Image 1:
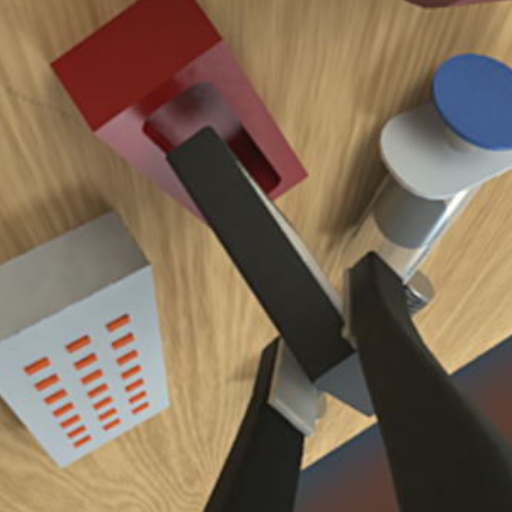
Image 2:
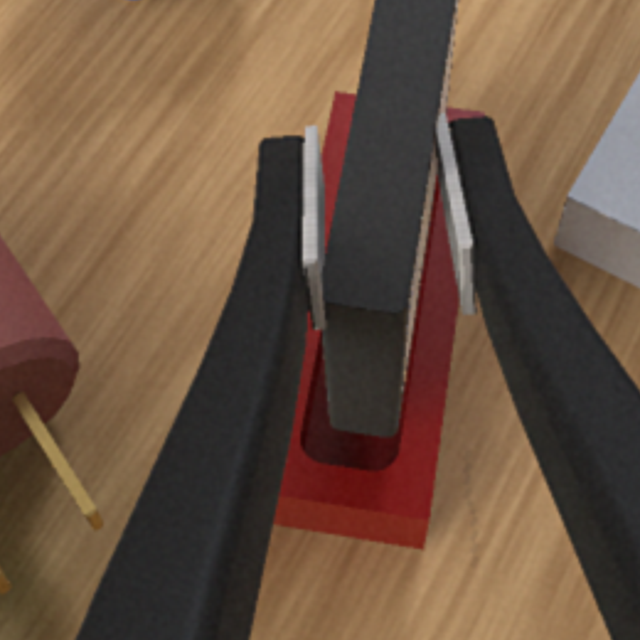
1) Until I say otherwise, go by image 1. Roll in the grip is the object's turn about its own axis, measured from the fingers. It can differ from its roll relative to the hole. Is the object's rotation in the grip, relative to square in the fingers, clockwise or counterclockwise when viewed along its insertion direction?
Clockwise
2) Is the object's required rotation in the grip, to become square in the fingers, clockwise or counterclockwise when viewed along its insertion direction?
Counterclockwise
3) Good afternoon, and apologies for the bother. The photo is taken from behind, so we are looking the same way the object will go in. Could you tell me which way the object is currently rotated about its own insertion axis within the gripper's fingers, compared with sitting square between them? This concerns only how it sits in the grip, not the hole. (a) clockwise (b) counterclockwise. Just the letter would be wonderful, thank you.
a
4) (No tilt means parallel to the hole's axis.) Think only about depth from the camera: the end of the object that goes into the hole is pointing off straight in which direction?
Away from the camera
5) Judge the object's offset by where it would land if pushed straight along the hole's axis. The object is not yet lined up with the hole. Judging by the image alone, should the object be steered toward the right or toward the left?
Toward the right
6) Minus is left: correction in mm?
1.5 mm
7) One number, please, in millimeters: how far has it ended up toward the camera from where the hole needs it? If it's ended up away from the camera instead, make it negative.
-0.7 mm
